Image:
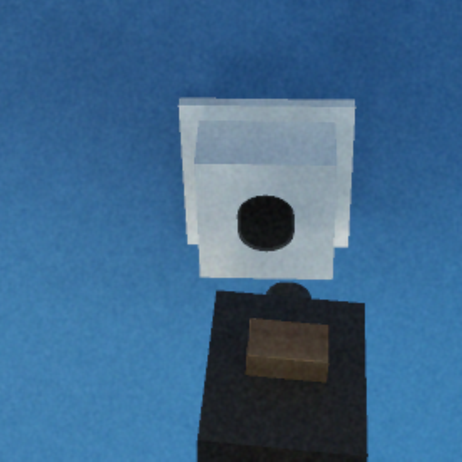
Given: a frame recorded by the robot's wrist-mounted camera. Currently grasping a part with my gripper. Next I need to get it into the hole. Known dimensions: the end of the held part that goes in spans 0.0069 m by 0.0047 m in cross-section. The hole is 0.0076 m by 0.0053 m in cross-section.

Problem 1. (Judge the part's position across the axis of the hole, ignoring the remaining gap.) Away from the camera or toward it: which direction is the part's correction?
Toward the camera.
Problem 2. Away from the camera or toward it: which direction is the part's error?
Away from the camera.
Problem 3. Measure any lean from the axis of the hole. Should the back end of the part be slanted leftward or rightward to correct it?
It should be slanted rightward.
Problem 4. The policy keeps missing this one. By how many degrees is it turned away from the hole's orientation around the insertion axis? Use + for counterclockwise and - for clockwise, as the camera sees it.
-3°
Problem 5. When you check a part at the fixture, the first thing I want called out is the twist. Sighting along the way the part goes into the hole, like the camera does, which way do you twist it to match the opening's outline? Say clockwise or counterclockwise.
counterclockwise
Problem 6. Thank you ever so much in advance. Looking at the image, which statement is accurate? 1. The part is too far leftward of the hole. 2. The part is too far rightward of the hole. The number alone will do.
2
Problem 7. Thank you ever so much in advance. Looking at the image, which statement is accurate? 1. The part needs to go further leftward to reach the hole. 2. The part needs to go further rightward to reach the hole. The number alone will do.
1
